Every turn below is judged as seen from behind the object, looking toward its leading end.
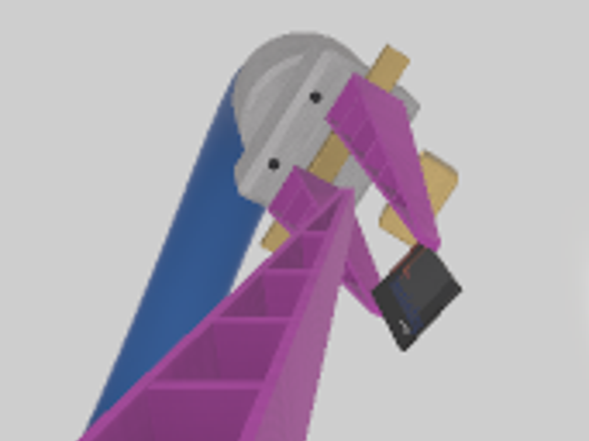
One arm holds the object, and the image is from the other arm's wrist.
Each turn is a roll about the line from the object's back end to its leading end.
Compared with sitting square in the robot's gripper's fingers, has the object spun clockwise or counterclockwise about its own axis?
counterclockwise
